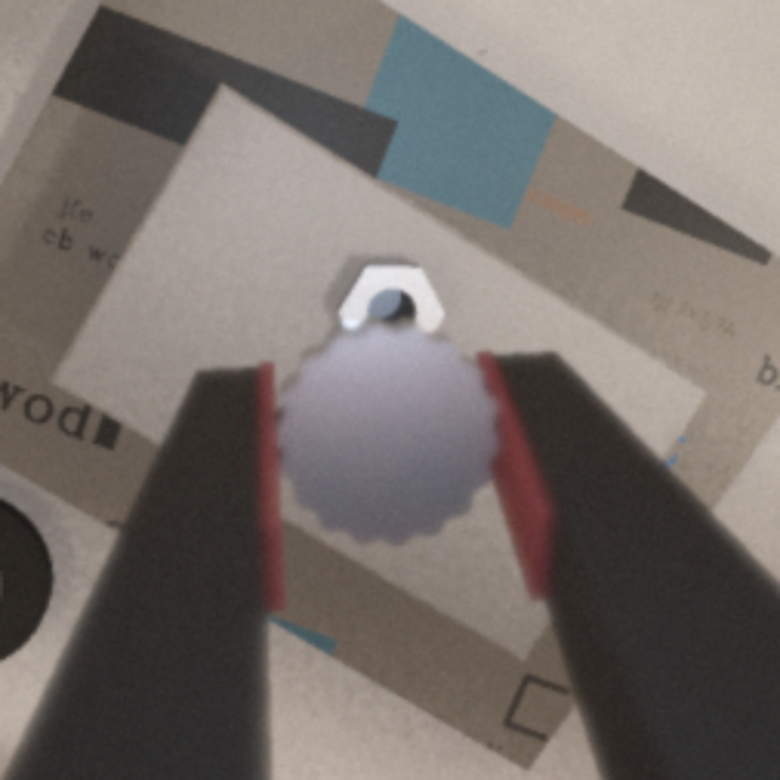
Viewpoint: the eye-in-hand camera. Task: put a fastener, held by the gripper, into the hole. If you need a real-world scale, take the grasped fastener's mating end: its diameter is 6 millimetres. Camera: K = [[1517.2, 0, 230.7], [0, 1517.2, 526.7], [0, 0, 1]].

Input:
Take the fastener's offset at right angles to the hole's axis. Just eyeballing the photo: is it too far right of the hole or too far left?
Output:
It's too far left.
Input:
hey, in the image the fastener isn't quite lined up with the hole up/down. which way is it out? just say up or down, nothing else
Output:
up
